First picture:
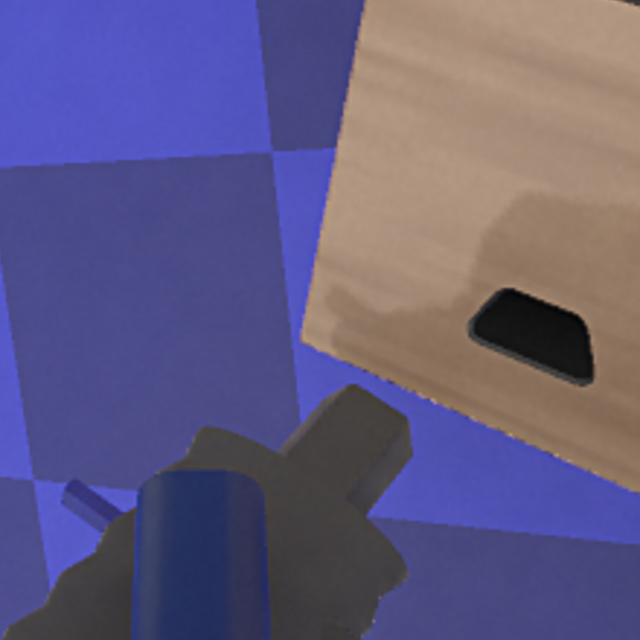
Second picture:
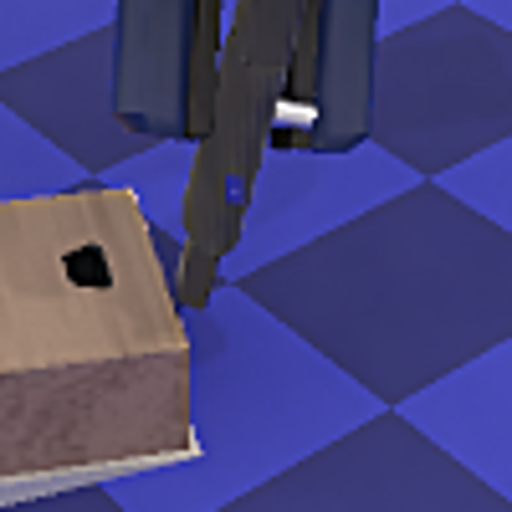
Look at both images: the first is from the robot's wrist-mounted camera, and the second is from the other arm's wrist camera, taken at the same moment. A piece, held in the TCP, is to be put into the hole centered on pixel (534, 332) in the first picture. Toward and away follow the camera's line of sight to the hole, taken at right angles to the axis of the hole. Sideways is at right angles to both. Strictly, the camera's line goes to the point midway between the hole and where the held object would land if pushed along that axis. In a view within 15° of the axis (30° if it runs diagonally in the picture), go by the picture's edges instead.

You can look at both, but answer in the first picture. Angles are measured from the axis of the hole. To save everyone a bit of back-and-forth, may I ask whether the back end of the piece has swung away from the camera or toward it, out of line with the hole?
Away

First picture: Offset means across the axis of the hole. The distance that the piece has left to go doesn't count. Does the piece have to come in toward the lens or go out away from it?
in

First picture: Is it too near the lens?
No

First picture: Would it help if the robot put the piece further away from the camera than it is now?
No

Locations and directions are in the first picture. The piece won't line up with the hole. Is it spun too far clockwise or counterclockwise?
It's spun 13° too far clockwise.

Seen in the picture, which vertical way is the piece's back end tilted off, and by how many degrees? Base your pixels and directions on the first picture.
Down, 6°

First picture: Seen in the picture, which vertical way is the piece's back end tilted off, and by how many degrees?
Down, 6°

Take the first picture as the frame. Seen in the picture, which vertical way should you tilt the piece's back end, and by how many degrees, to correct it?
Up, 6°
